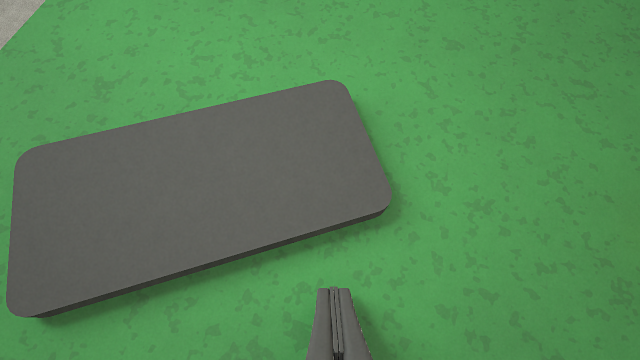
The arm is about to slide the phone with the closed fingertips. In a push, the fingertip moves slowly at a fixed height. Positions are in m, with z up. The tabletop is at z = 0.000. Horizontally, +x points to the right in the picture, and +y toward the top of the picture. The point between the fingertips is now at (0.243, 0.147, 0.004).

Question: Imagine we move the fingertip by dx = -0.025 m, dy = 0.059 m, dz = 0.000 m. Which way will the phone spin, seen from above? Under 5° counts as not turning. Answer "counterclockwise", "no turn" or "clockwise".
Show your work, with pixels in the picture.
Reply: The push goes from (333, 295) to (280, 166).
In the picture, it goes mostly up.
The center of mass is at (206, 182).
The push's line passes right of the center of mass.
Pushing up, right of the center of mass, turns it counterclockwise.
Answer: counterclockwise
